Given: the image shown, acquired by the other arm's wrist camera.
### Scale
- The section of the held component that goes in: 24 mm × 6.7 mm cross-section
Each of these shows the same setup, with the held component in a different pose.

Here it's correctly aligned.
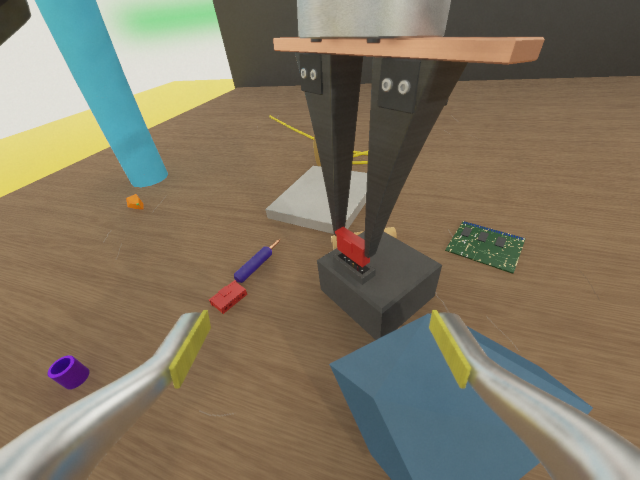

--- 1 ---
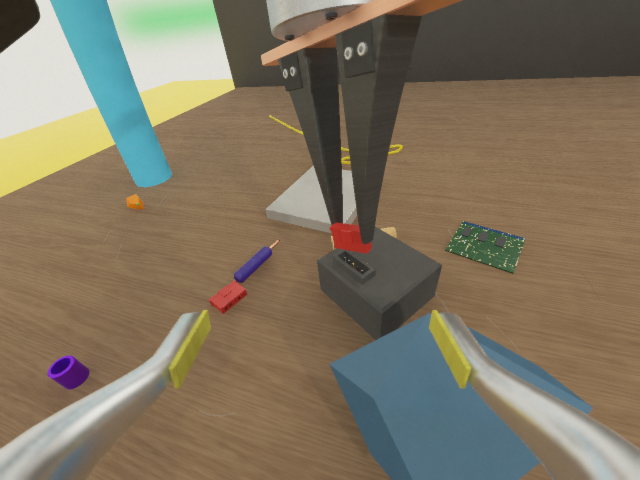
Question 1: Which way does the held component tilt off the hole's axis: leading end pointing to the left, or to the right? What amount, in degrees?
Right, 7 degrees

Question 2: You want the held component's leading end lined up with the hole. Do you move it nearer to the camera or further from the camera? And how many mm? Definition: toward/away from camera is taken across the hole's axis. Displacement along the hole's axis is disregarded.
0 mm

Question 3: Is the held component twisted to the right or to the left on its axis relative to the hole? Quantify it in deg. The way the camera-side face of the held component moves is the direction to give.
Right, 18 degrees

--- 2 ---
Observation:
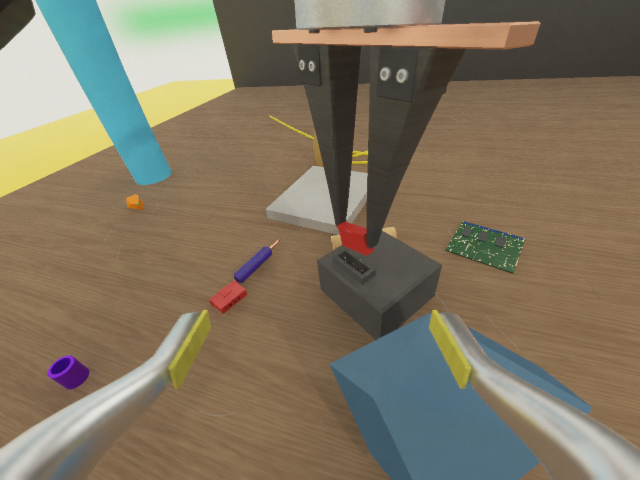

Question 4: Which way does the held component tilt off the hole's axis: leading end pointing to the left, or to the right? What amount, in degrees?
Right, 9 degrees

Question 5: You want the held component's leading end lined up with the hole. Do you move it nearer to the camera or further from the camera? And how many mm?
Nearer, 3 mm

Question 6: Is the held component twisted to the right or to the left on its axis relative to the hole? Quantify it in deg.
0 degrees

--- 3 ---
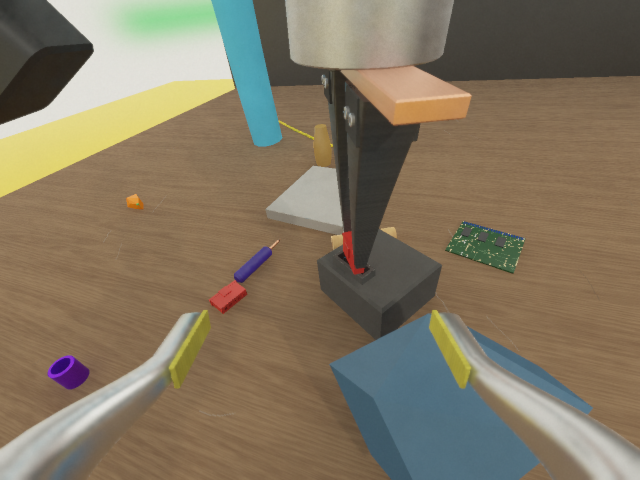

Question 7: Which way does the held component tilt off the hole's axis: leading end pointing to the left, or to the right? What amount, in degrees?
Left, 2 degrees

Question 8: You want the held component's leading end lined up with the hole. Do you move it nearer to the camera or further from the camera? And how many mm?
0 mm

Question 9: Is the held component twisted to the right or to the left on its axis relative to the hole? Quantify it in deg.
Left, 24 degrees

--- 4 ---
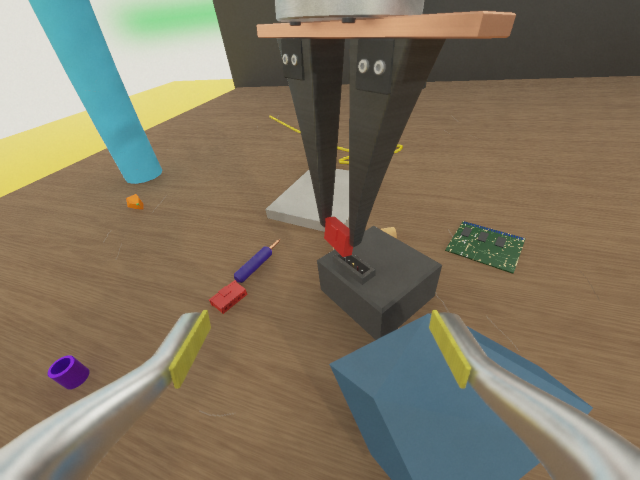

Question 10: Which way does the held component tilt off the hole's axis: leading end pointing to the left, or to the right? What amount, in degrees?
Left, 10 degrees

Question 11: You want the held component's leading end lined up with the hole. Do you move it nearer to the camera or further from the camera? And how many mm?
Nearer, 2 mm

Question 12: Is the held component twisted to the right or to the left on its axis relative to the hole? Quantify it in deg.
Left, 10 degrees

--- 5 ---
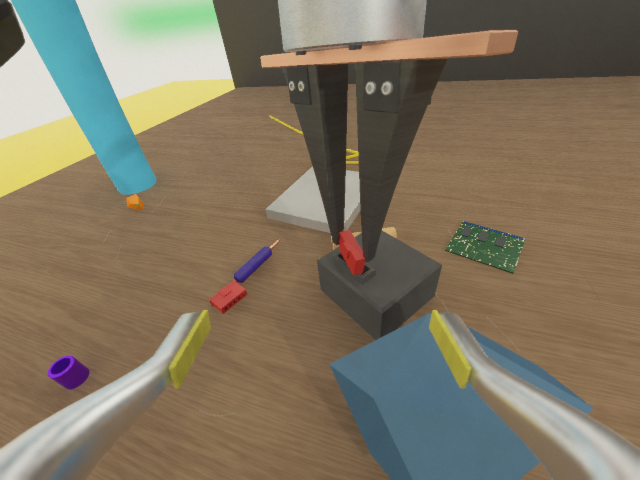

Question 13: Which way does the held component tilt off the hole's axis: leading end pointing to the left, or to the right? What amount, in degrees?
Left, 7 degrees

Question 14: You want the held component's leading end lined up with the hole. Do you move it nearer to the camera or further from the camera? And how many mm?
Further, 2 mm

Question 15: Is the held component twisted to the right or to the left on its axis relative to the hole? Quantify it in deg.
Left, 18 degrees
